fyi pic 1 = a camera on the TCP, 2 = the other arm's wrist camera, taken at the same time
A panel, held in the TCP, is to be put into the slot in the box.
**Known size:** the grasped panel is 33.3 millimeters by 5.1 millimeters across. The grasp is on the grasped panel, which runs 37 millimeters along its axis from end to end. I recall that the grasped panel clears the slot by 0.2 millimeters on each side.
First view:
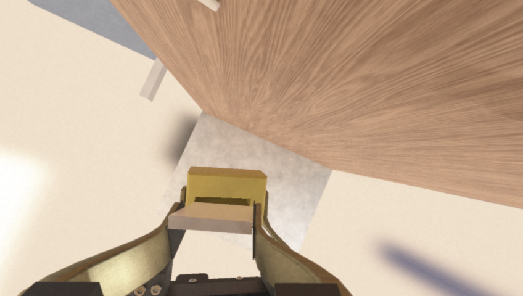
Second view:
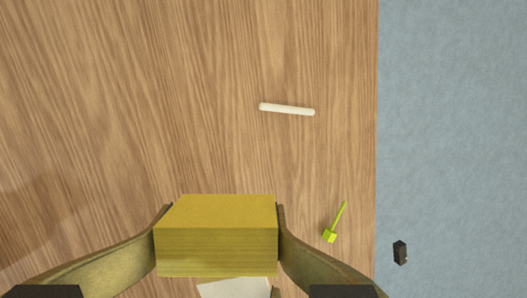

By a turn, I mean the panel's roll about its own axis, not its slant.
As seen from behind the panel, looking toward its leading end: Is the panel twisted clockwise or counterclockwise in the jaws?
clockwise
